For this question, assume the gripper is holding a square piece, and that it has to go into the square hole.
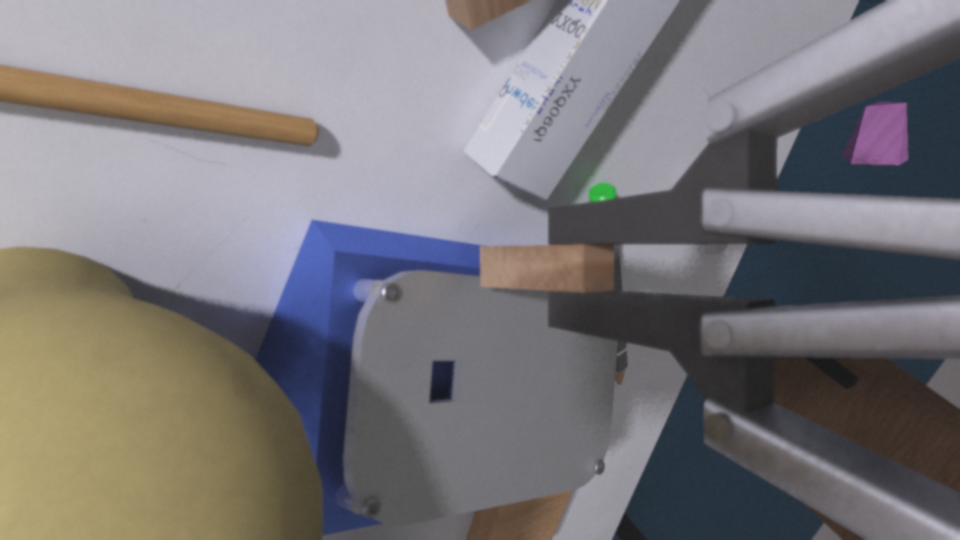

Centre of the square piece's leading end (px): (495, 265)
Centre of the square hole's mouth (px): (446, 381)
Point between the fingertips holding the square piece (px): (564, 267)
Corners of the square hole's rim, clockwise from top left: (432, 360), (464, 360), (460, 401), (428, 403)
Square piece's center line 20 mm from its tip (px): (558, 267)
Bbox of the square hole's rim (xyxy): [428, 360, 464, 403]
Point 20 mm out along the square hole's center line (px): (508, 395)
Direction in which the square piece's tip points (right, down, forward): [-0.65, -0.02, 0.76]

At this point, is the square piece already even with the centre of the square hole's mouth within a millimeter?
No
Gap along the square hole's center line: 6 mm
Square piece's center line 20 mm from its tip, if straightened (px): (561, 267)
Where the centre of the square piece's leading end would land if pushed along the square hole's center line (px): (477, 265)

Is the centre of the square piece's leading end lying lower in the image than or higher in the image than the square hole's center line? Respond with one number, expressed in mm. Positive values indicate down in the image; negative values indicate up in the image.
-28

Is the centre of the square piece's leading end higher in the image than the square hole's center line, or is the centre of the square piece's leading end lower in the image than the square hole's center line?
Higher

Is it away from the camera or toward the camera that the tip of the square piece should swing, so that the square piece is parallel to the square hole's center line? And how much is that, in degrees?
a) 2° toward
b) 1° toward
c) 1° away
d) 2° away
a

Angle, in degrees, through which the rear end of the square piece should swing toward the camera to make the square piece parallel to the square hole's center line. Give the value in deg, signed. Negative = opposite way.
-2

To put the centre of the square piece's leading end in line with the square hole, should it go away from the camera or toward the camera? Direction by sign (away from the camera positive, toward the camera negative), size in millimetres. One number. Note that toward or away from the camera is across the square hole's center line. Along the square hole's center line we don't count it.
-5

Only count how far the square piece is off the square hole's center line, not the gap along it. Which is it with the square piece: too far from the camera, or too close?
Too far from the camera, 5 mm.

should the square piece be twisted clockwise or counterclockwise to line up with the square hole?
clockwise
